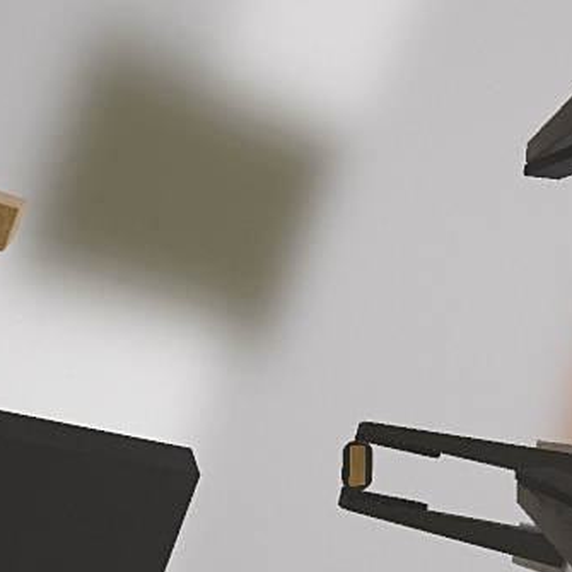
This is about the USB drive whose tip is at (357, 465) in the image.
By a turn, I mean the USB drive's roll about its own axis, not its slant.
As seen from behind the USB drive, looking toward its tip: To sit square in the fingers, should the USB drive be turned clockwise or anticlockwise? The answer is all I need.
anticlockwise

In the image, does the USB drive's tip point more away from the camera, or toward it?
toward

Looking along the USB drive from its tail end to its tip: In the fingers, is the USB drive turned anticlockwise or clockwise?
clockwise
